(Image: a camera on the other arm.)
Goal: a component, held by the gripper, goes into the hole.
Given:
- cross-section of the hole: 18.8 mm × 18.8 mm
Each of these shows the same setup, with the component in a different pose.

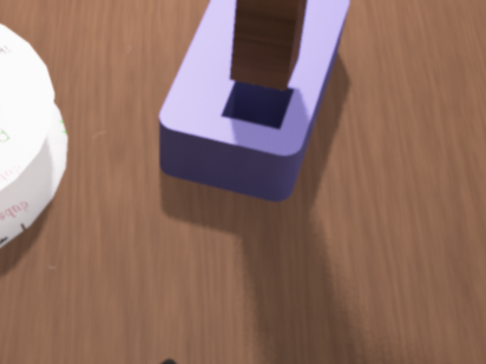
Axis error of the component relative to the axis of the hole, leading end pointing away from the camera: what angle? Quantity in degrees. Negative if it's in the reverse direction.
-7.3

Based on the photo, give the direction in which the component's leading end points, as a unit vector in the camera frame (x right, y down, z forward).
[0.01, 0.61, 0.79]

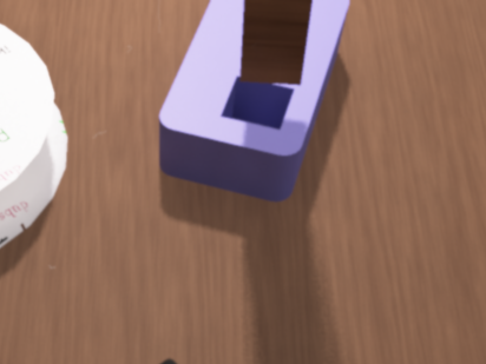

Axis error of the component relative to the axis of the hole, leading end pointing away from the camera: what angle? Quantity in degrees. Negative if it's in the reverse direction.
3.8

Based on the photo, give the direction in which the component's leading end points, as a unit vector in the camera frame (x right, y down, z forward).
[0.06, 0.45, 0.89]

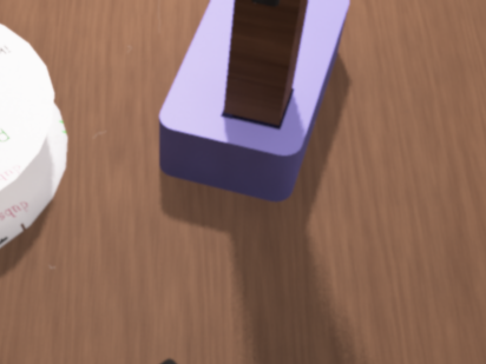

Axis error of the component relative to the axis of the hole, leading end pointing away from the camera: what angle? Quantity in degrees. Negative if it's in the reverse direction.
0.0

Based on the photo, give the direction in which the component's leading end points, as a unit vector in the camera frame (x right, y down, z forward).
[0.01, 0.50, 0.86]

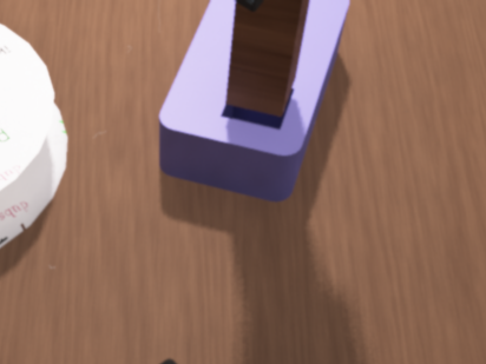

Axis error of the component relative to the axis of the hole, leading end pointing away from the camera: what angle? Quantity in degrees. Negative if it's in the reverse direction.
0.0

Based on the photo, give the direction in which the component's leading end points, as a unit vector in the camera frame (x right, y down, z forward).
[0.01, 0.50, 0.86]

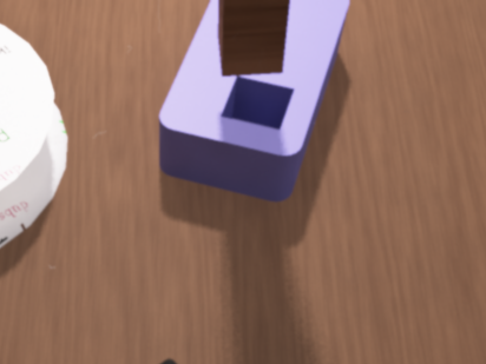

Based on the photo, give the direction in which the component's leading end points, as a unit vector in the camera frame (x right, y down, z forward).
[0.06, 0.51, 0.86]

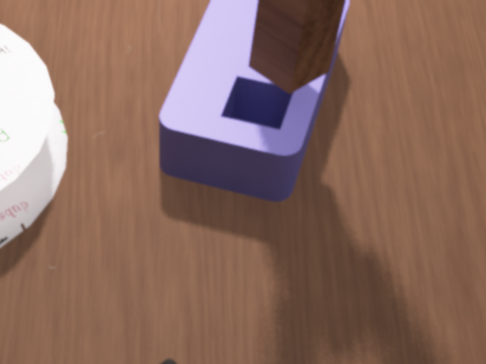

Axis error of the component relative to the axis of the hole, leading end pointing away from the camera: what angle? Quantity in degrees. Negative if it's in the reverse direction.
-6.7

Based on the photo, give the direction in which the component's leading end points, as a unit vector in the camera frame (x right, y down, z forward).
[-0.03, 0.60, 0.80]

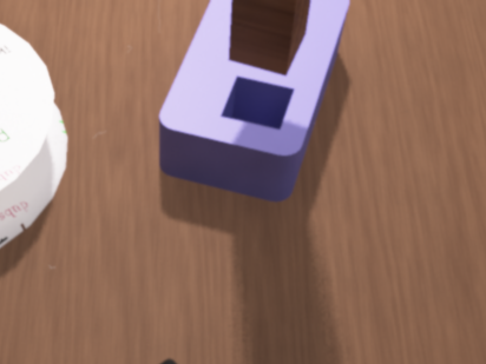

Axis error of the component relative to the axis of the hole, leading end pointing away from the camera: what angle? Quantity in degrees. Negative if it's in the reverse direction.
4.4

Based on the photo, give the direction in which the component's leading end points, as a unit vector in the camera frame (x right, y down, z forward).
[0.05, 0.44, 0.90]

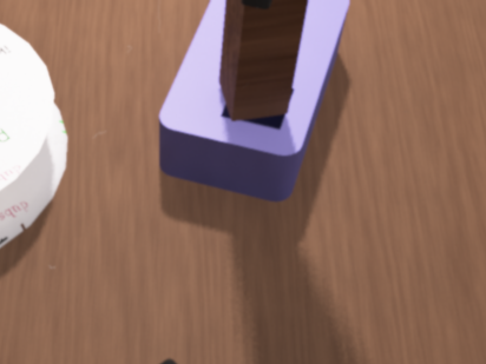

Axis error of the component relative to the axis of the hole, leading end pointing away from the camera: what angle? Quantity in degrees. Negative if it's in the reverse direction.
0.0

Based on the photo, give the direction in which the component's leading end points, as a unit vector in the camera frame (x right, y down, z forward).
[0.01, 0.50, 0.86]
